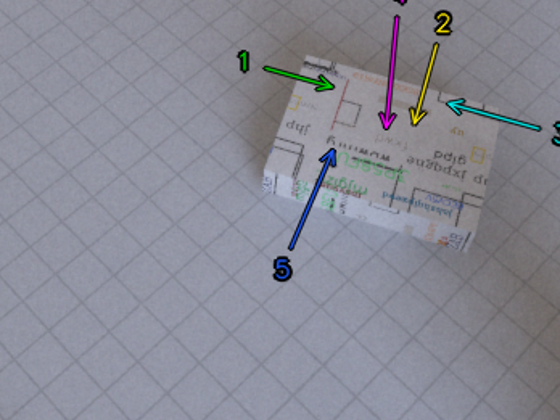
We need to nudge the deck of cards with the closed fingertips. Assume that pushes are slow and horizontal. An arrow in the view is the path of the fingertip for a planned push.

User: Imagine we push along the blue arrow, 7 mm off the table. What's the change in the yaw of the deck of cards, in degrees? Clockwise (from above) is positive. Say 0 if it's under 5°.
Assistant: 23
